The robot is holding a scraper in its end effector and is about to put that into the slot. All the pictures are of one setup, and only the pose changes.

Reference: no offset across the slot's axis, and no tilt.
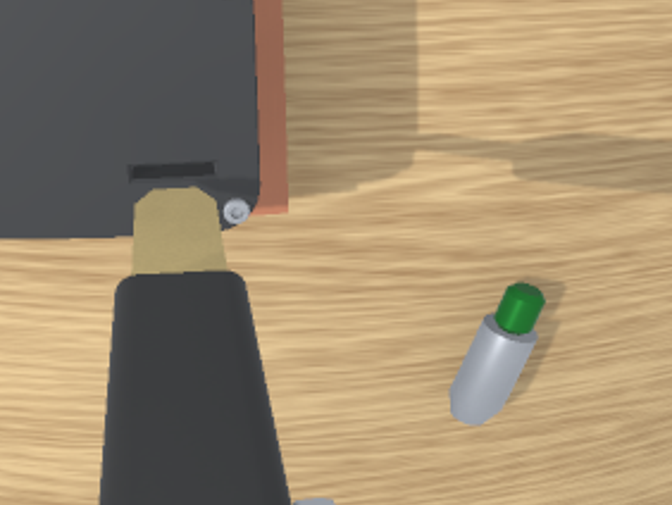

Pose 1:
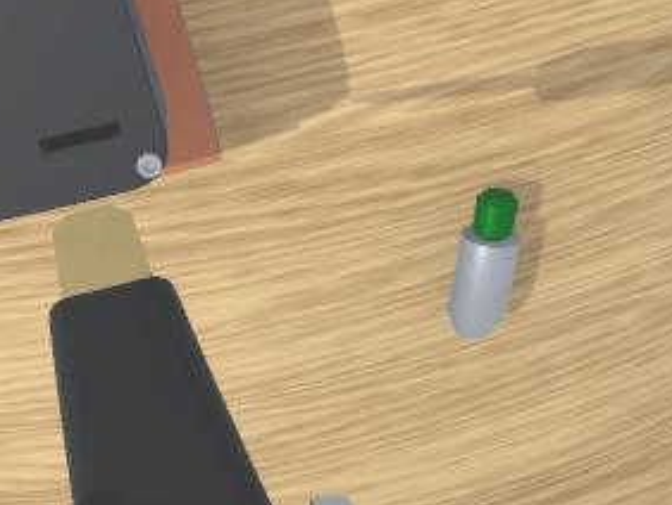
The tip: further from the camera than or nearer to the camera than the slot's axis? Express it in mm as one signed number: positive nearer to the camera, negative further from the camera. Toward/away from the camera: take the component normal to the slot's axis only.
-7.6
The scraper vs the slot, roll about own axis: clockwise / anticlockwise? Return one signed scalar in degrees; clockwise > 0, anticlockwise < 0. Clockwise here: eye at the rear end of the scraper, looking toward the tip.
3
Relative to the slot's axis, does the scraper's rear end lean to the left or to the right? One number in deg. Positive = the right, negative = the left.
8
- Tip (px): (88, 210)
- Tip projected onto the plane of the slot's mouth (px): (94, 172)
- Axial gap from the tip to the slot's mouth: 21.4 mm

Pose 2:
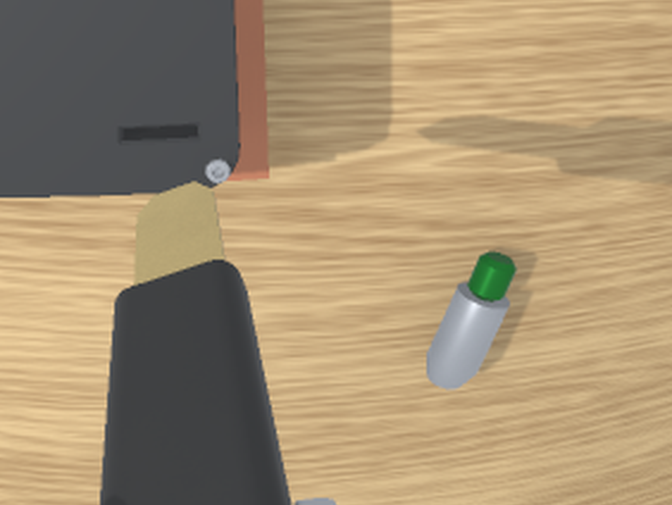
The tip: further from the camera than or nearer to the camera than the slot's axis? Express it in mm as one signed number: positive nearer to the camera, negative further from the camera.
-2.5
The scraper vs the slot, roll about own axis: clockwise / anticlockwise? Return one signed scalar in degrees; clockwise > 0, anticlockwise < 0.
-18
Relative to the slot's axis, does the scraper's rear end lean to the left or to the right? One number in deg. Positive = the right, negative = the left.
0
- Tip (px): (174, 189)
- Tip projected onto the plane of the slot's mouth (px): (171, 143)
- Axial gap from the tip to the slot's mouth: 28.2 mm

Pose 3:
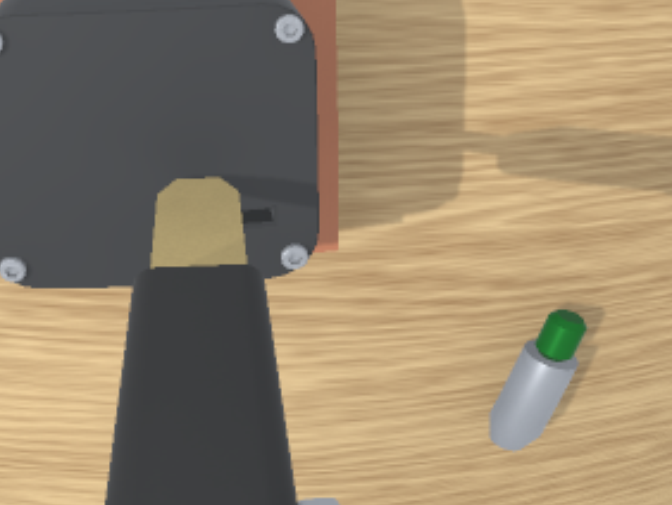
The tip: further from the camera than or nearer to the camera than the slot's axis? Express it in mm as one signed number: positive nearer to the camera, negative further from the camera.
11.3
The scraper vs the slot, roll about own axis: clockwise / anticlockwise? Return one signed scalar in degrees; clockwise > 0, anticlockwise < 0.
0
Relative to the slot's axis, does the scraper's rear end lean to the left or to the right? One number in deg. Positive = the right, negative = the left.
-3
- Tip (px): (197, 179)
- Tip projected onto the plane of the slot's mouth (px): (197, 175)
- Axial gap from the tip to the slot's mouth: 2.0 mm

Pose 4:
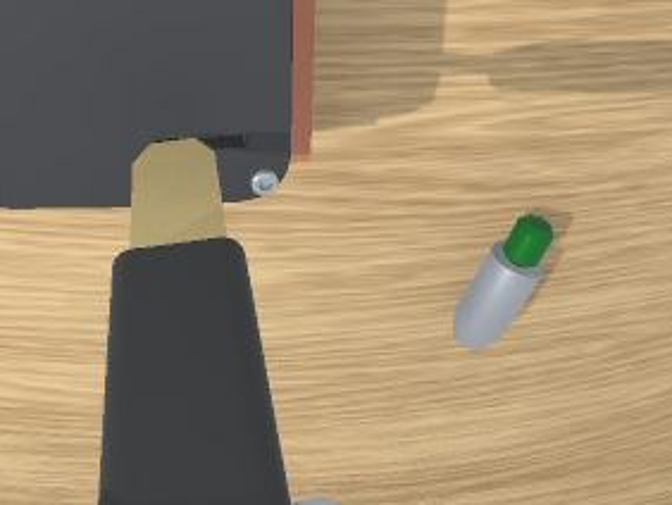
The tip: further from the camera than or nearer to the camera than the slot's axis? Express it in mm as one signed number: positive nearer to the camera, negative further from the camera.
3.2
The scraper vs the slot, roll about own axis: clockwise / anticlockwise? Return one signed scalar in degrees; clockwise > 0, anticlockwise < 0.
-6
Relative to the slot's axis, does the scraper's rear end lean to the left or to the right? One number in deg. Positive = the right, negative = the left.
0
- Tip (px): (172, 141)
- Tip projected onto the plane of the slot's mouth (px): (172, 134)
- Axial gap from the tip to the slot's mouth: 2.7 mm

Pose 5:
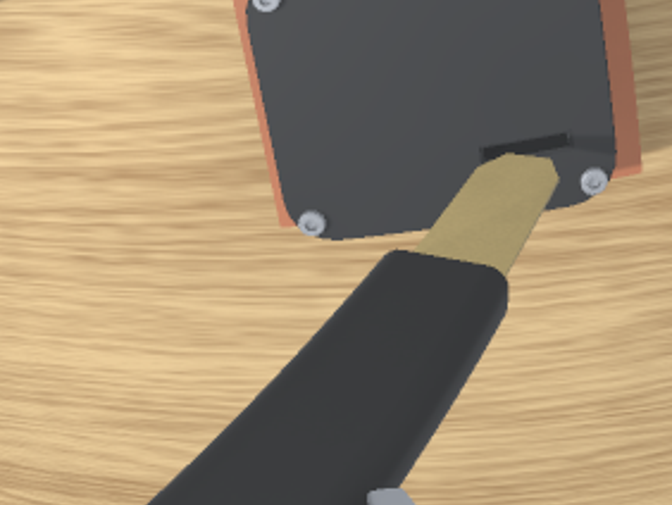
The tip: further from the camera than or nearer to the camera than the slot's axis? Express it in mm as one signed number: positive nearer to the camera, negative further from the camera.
3.3
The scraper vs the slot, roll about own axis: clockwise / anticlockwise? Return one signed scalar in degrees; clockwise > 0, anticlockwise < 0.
9
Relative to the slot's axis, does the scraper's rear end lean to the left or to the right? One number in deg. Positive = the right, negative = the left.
-20
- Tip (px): (528, 157)
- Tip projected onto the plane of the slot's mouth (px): (524, 134)
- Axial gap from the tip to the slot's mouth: 11.6 mm

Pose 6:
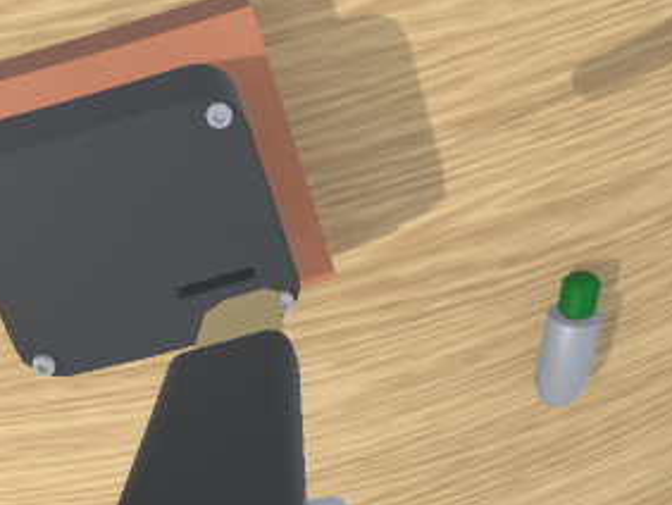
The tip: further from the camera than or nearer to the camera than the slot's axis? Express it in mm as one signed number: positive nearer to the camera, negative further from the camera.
8.6
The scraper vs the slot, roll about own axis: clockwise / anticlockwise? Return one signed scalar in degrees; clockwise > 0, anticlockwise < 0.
-1
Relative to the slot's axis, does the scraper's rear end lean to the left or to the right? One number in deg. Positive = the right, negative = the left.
-5
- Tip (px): (244, 295)
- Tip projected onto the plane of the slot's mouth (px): (235, 249)
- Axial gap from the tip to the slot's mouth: 22.5 mm

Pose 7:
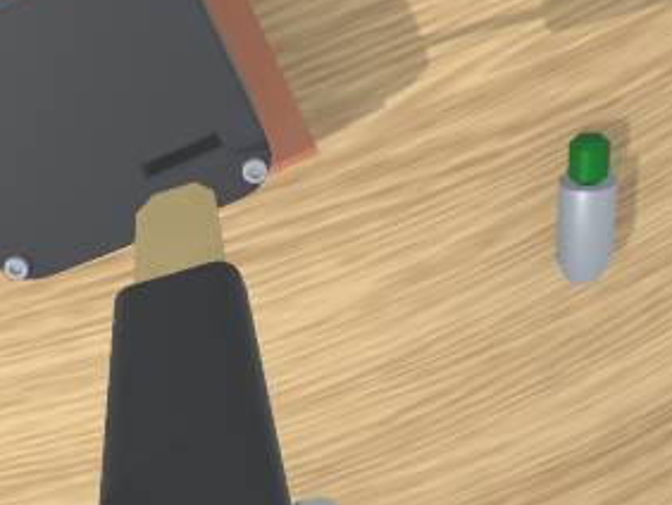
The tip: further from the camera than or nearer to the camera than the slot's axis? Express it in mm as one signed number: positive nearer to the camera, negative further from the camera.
-0.6
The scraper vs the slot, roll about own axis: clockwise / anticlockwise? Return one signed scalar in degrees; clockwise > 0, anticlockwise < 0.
7
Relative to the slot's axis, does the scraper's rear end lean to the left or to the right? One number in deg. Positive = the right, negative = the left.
0
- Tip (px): (174, 189)
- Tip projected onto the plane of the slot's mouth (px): (172, 159)
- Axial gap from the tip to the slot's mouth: 17.4 mm
